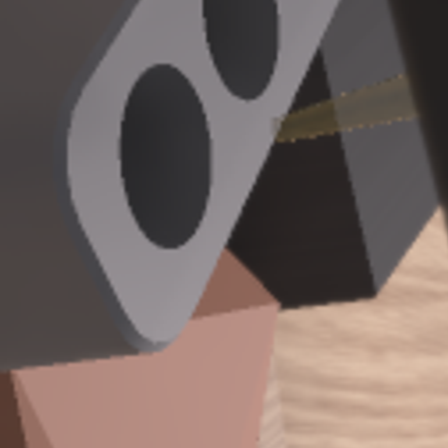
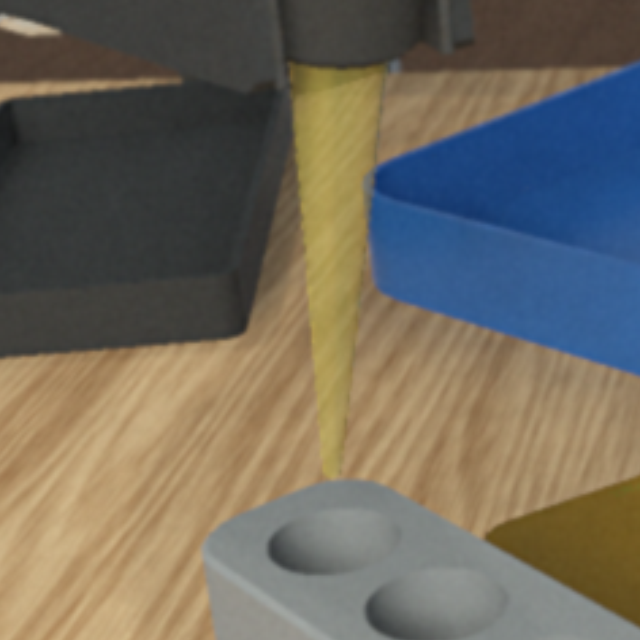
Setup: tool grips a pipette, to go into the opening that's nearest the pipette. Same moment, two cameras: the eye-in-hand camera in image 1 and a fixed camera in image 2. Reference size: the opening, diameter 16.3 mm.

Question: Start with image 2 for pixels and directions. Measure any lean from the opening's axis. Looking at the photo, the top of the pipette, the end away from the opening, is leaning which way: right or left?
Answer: right
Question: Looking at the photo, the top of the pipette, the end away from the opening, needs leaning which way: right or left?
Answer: left
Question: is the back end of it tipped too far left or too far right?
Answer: right
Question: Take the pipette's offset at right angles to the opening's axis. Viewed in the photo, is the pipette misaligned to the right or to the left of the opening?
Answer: Right
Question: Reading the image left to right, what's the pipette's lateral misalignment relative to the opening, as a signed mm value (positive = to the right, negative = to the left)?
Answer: +1 mm
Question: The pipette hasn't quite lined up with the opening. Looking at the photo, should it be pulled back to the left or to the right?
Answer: It should be pulled back to the left.
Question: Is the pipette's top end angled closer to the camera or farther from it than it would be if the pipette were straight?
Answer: It's angled closer to the camera.
